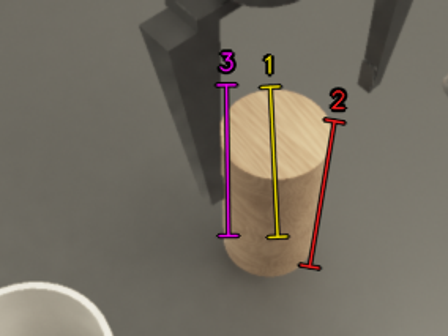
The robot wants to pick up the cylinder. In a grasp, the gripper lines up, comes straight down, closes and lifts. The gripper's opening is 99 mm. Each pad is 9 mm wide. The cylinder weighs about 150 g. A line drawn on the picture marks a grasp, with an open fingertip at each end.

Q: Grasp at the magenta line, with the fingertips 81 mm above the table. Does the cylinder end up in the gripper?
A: No.
